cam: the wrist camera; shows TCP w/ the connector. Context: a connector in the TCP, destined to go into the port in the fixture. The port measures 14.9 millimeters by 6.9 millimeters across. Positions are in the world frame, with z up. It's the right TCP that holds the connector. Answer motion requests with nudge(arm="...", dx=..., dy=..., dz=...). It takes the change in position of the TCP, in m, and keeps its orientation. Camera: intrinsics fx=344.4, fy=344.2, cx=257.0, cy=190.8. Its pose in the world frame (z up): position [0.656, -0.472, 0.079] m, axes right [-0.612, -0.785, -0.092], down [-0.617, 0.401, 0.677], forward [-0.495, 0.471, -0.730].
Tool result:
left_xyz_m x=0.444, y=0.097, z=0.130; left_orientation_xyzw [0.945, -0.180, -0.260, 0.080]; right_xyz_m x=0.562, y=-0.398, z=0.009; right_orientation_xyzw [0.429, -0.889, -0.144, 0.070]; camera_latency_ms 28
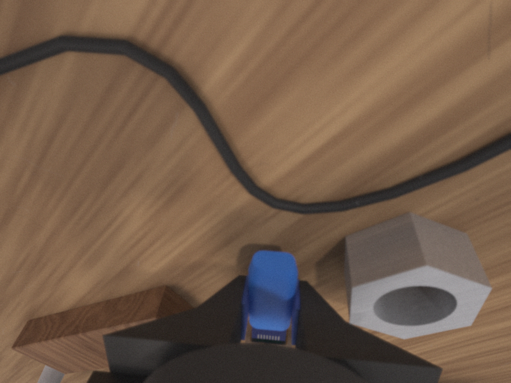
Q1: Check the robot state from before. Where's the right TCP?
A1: x=0.562, y=-0.398, z=0.009
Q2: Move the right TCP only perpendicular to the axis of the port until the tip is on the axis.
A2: nudge(arm="right", dx=0.000, dy=0.000, dz=0.000)
